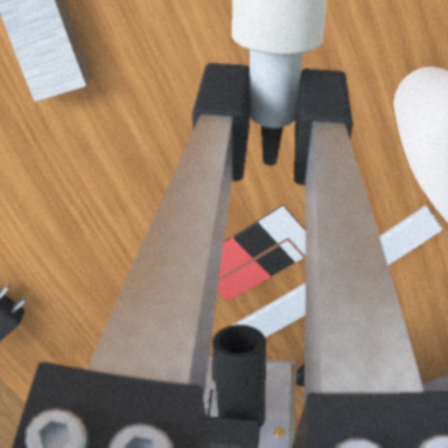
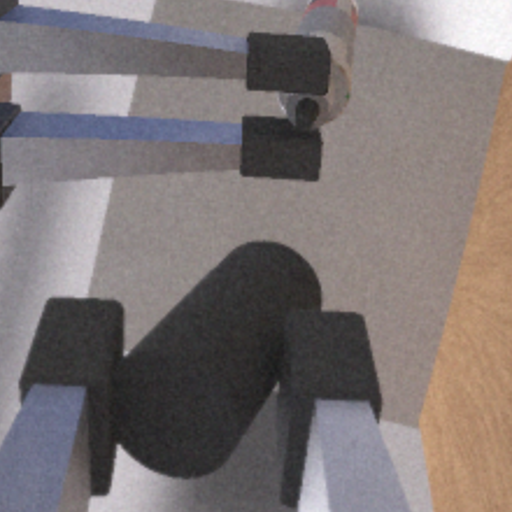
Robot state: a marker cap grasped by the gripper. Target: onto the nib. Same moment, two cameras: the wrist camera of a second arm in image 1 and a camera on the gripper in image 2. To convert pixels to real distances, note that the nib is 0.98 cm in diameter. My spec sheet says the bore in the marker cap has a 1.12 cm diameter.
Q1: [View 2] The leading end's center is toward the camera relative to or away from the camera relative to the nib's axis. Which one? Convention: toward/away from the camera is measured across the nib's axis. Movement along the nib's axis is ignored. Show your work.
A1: View 2: leading end at [268, 292], nib at [303, 124]
View 1: leading end at [239, 340], nib at [269, 161]
Let g be the gap along the axis, d the offset away from view 2's camera, and s the offset to the right in view 2
s ≈ 1.1 mm
In view 2 it looks 22.4 mm out along the axis: 0.29 g + 0.96 d - 0.01 s = 22.4
In view 1 it looks 50.1 mm out along the axis: 0.83 g + 0.08 d - 0.55 s = 50.1
Solving: g = 60.6 mm, d = 5.0 mm
=> Away
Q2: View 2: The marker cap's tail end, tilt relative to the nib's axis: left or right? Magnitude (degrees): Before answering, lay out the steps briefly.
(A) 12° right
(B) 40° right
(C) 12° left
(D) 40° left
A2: Leading end at [268, 292]
30 mm back along its center line: [181, 400]
If it were straight, that would be at [235, 424]
The difference has a component of 58.2 px left
At about 9.68 px/mm, that's 58.2 / 9.68 = 6.0 mm
Its tail end leans asin(6.0 / 30) = 12° that way, so its leading end points right
=> C
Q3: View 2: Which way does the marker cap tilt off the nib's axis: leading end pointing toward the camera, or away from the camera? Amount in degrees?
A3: 2° away
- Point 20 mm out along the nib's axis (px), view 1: [265, 235]
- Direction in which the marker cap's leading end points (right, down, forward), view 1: [0.00, -0.96, -0.28]
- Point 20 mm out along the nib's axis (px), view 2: [295, 157]
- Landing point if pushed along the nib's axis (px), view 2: [303, 150]
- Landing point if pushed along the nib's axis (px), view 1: [244, 159]
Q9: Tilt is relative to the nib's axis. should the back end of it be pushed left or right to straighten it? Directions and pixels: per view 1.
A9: left
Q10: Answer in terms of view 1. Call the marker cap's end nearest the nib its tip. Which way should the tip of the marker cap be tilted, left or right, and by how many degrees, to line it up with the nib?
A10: Right, 3 degrees
